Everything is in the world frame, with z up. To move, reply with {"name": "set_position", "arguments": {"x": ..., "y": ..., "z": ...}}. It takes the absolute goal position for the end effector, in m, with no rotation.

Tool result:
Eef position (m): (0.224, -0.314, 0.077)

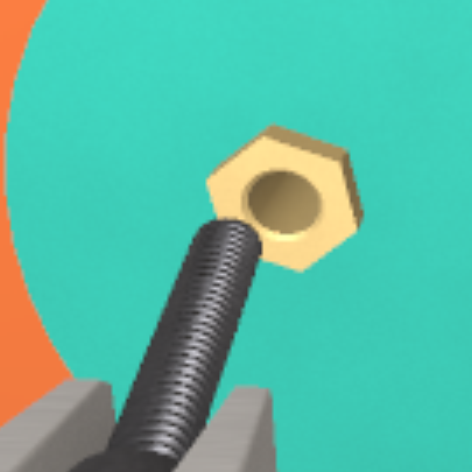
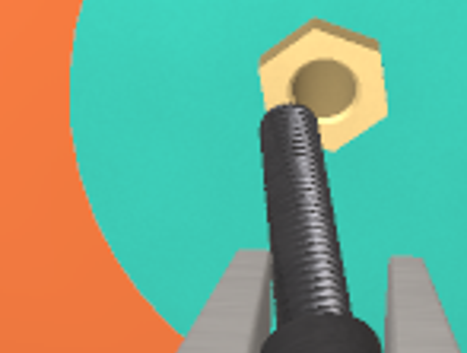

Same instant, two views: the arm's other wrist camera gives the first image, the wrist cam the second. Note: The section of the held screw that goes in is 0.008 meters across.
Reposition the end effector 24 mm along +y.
{"name": "set_position", "arguments": {"x": 0.224, "y": -0.290, "z": 0.077}}
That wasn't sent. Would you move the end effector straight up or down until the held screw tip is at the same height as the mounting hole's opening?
{"name": "set_position", "arguments": {"x": 0.224, "y": -0.314, "z": 0.071}}
